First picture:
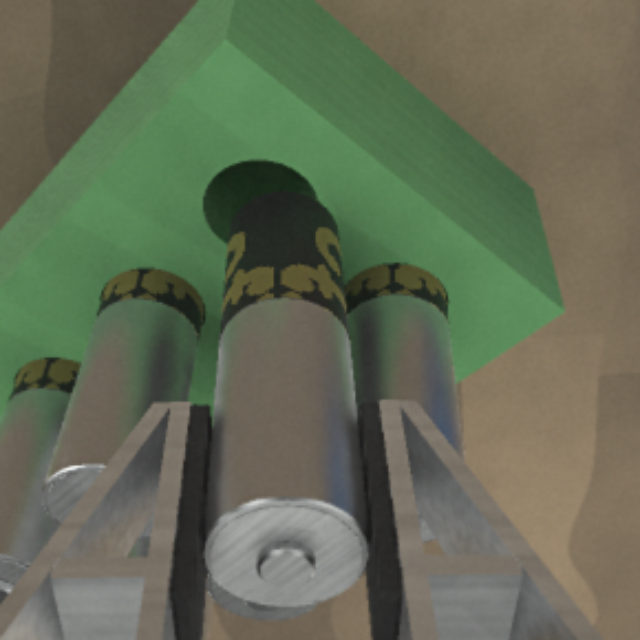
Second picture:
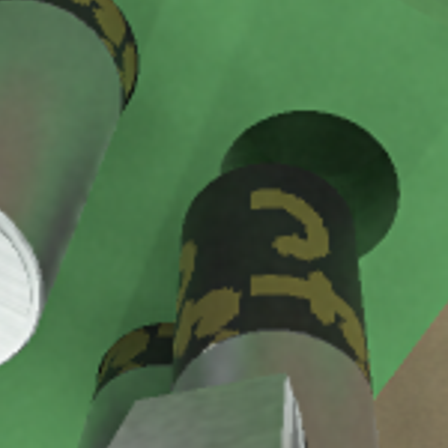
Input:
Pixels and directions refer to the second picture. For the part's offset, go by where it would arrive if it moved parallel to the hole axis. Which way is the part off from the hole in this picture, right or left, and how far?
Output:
Left, 3 mm
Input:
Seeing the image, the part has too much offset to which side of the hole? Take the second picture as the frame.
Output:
The left
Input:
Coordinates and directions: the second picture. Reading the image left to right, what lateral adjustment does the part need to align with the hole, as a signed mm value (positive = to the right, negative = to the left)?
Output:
+3 mm
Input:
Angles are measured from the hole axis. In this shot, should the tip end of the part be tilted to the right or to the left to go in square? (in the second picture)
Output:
It should be tilted to the right.
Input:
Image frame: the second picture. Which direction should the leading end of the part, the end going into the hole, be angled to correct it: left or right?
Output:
right
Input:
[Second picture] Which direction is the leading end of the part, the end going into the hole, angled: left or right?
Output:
left
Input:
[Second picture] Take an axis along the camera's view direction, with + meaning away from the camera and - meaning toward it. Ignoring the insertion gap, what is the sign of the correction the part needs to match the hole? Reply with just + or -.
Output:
-
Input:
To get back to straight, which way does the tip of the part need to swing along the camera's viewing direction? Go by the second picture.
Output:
Away from the camera
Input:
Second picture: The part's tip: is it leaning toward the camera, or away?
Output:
toward
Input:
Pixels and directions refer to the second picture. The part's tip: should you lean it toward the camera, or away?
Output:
away
